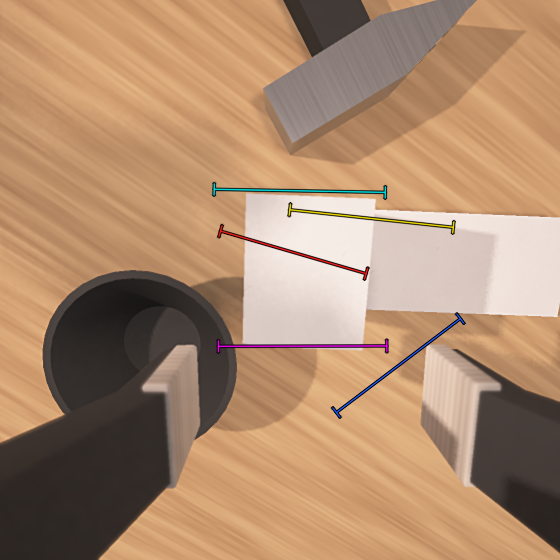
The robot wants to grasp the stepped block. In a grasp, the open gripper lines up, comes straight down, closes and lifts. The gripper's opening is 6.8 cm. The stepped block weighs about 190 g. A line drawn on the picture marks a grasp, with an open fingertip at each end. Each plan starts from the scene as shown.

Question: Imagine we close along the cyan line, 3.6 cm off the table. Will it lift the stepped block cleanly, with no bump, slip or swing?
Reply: Yes

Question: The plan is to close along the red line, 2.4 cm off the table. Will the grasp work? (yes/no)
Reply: yes

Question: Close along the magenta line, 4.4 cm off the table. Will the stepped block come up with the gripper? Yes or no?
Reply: Yes
